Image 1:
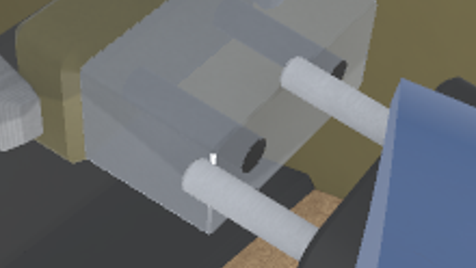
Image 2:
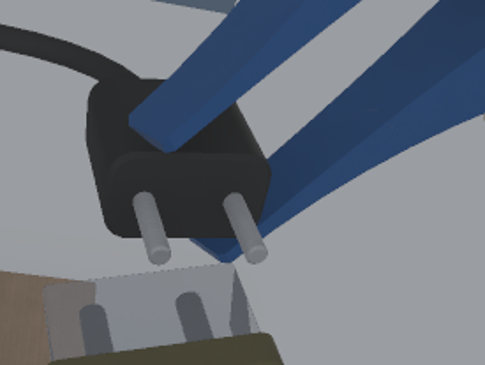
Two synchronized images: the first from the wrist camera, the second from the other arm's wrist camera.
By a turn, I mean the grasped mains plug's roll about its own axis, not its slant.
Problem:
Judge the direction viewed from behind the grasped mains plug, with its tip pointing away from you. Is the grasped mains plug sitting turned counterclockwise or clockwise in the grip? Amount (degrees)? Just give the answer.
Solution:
31.9° counterclockwise
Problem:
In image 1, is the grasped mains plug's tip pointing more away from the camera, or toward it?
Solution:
Away
